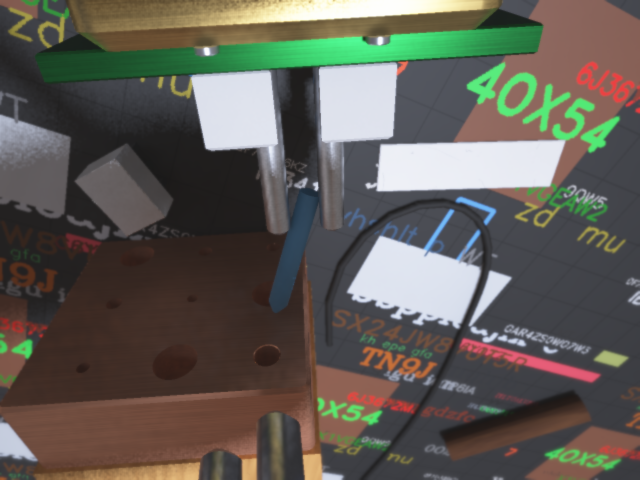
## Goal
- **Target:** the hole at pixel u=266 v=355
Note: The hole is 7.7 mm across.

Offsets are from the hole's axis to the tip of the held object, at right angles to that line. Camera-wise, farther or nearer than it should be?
Farther
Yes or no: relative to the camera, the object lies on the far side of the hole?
Yes
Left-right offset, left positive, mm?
-4.7 mm
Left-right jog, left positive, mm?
4.7 mm
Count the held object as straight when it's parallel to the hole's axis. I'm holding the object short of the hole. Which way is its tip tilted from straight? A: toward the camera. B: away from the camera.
A
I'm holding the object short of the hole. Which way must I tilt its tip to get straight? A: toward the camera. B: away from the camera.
B
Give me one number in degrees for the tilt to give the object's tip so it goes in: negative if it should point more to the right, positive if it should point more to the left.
-20°
